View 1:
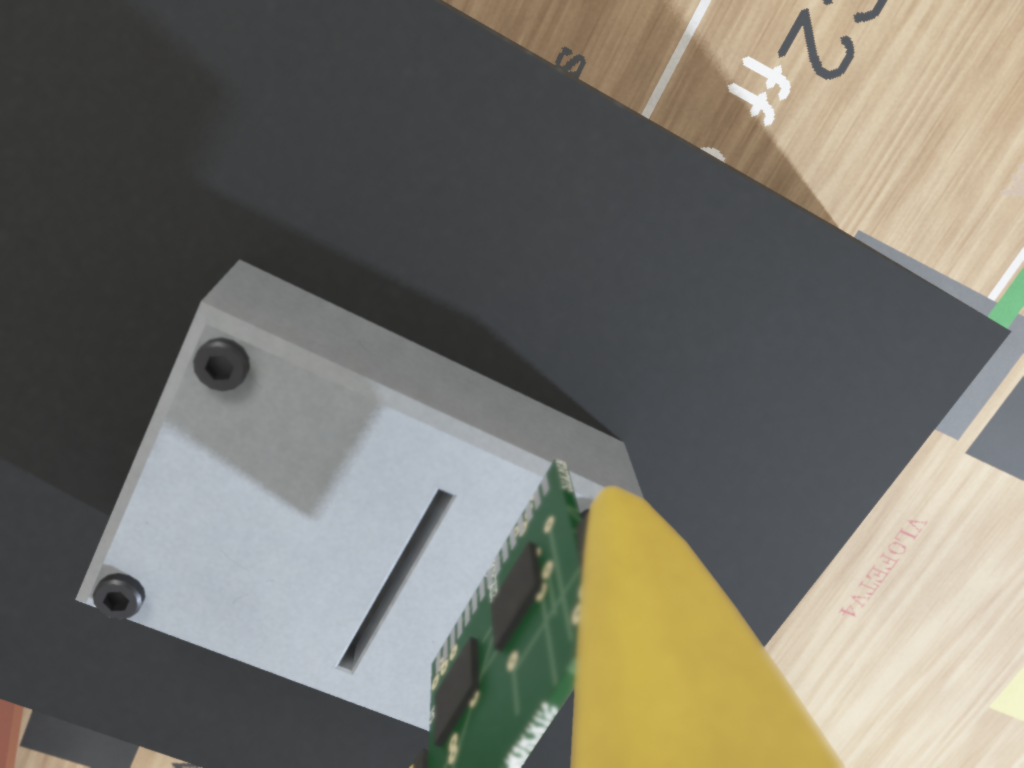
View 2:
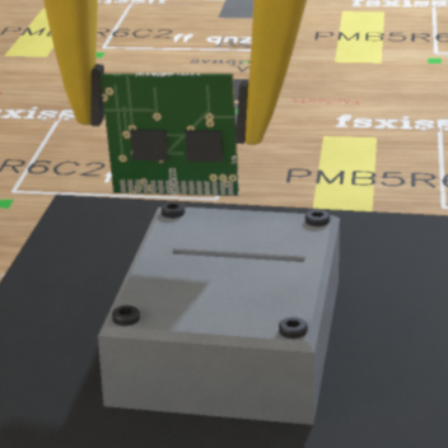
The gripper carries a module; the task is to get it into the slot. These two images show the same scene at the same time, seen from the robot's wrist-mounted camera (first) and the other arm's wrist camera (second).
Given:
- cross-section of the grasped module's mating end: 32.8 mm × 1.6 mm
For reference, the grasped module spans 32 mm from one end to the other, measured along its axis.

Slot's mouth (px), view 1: (392, 585)
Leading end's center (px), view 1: (496, 567)
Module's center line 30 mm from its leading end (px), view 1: (510, 747)
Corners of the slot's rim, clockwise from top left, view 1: (438, 489), (453, 496), (351, 672), (337, 667)
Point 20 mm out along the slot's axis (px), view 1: (379, 684)
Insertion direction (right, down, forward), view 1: [-0.04, -0.39, 0.92]
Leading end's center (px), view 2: (175, 193)
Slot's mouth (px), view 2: (237, 255)
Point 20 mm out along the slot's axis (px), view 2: (236, 184)
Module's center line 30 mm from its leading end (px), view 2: (166, 83)
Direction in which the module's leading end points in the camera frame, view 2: [0.07, 0.88, 0.47]
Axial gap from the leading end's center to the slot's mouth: 12.8 mm
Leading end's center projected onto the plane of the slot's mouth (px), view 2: (177, 237)
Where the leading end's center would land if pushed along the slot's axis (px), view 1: (493, 512)

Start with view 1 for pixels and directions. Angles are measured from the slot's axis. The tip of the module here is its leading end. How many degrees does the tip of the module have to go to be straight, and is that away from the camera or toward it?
2°, toward the camera

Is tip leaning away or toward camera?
away

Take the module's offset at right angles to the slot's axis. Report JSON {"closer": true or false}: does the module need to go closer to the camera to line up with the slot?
{"closer": false}

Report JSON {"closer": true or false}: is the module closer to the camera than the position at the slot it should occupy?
{"closer": true}

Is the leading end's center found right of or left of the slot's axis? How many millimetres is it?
Right, 13.5 mm

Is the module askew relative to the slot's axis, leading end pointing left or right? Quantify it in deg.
Left, 1°
